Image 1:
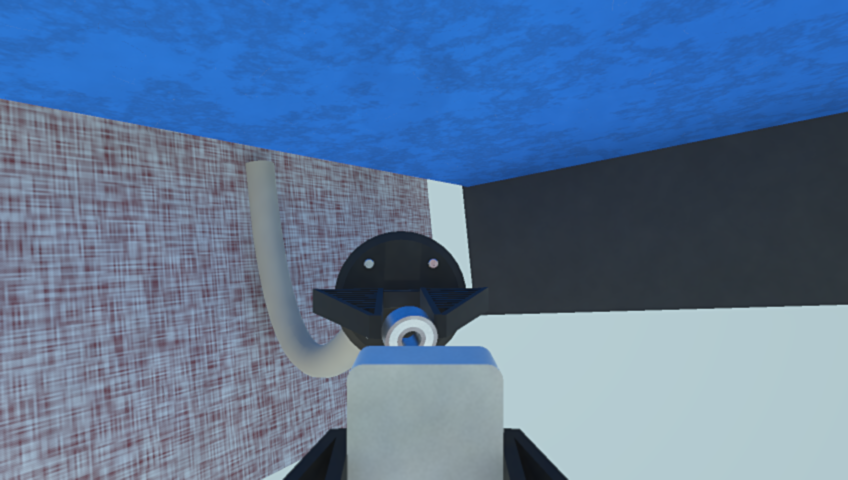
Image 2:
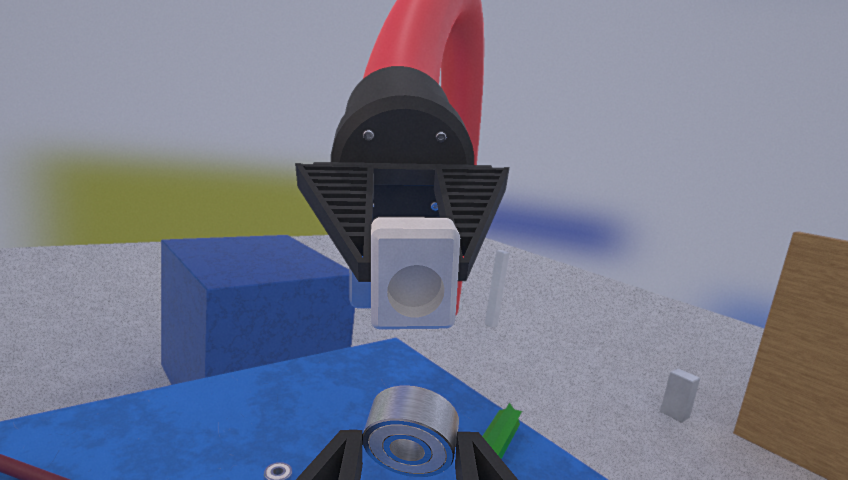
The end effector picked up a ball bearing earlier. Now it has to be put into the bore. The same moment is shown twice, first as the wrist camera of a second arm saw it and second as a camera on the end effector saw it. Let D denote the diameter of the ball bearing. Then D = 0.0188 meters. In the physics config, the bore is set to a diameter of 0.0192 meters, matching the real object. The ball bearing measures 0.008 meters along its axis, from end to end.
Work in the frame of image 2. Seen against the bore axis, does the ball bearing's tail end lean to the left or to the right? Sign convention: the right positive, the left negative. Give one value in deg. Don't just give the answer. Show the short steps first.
Leading end at (415, 415)
10 mm back along its center line: (405, 458)
If it were straight, that would be at (418, 449)
The difference has a component of 14.9 px to the left
At about 5.16 px/mm, that's 14.9 / 5.16 = 2.9 mm
Its tail end leans asin(2.9 / 10) = 17° that way, so its leading end points to the right
So: -17
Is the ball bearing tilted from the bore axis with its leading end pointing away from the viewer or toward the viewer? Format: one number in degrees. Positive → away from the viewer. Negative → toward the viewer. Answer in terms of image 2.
-13
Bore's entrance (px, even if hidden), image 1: (426, 411)
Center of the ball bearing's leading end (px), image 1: (411, 340)
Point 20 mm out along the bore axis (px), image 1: (425, 381)
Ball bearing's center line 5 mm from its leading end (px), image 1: (408, 333)
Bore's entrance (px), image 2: (415, 291)
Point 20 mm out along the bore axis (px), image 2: (420, 319)
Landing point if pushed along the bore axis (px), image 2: (401, 294)
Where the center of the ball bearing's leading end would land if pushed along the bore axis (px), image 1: (405, 408)
